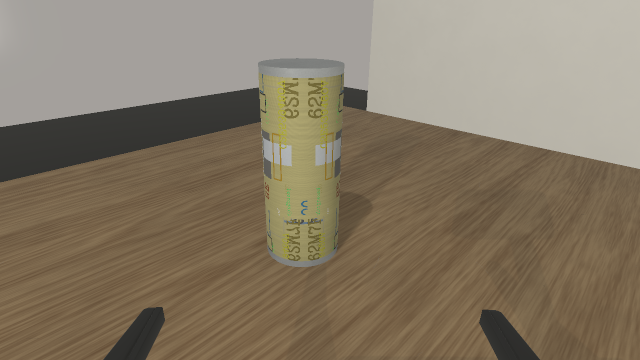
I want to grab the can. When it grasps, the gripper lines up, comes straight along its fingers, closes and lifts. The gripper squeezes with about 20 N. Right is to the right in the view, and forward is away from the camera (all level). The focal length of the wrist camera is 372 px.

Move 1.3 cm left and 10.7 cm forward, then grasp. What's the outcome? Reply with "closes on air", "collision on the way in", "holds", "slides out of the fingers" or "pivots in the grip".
closes on air

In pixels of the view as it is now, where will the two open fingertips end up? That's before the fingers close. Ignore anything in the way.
(210, 183) and (390, 185)
